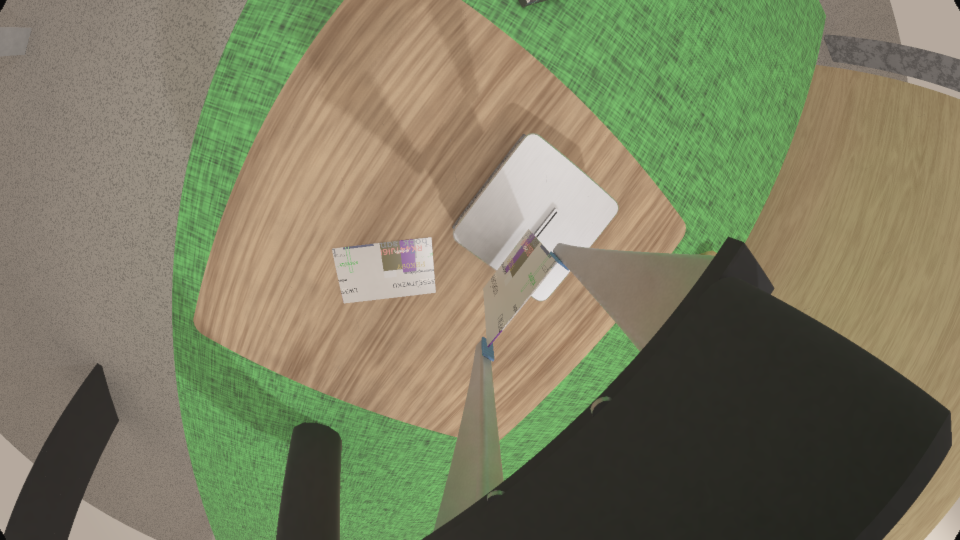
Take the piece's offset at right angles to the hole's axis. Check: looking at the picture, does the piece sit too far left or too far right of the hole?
Too far left
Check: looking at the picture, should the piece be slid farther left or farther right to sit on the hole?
Farther right
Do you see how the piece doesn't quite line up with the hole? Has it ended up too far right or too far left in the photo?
It's ended up too far left.
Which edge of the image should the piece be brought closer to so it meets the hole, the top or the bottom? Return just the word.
top
